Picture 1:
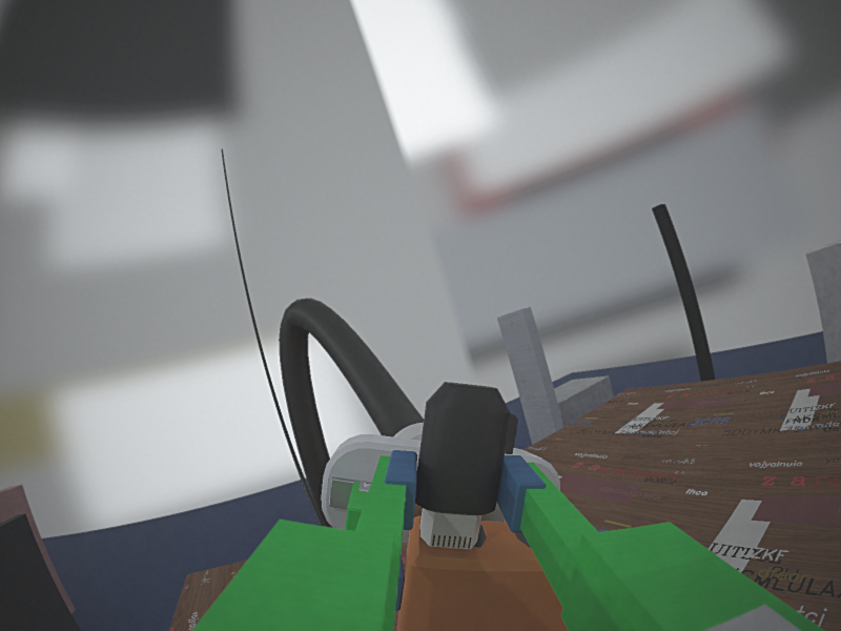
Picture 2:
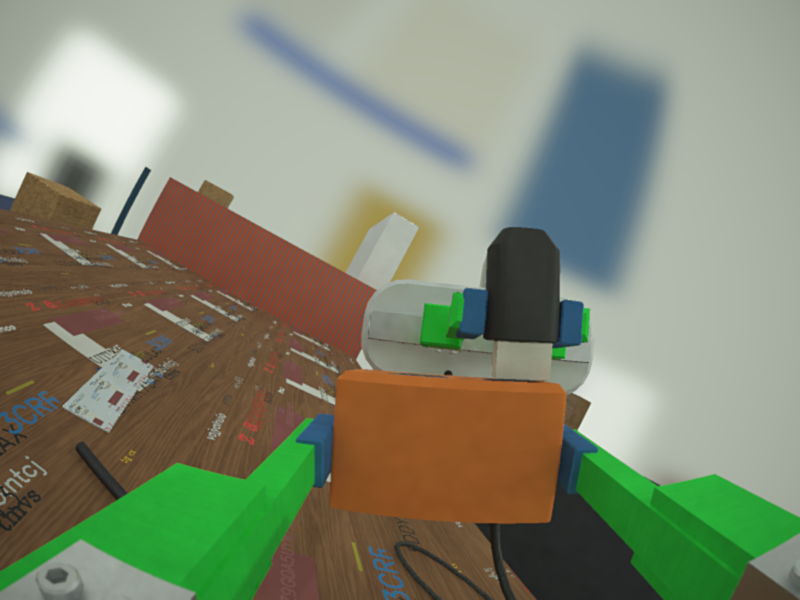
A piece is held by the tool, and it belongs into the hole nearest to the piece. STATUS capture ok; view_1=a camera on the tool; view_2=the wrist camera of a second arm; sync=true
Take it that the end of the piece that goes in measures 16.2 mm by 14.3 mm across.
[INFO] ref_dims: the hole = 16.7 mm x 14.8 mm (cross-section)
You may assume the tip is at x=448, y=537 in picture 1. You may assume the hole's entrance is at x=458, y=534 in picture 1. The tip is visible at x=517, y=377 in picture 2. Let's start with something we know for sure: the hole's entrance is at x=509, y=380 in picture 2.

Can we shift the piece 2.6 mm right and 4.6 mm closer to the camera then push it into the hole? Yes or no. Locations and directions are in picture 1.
No. That move goes the wrong way. Tilt the piece's rear end 4 deg closer to the camera, pivoting on its tip. Move the piece 2.6 mm right and 4.6 mm farther from the camera. Then slide it straight in.
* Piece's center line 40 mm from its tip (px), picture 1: x=468, y=403
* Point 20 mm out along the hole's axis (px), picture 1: x=468, y=473
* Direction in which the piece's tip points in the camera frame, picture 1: [-0.12, 0.99, -0.12]
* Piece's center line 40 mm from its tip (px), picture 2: x=523, y=247
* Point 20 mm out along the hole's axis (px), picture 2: x=513, y=312
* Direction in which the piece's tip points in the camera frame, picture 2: [-0.07, 0.99, -0.10]
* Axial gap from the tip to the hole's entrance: 0.7 mm
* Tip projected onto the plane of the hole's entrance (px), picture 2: x=517, y=380
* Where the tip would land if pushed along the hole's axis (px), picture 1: x=448, y=539
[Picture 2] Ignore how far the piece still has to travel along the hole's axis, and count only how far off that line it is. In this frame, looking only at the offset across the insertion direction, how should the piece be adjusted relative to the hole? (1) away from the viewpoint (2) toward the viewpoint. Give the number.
2
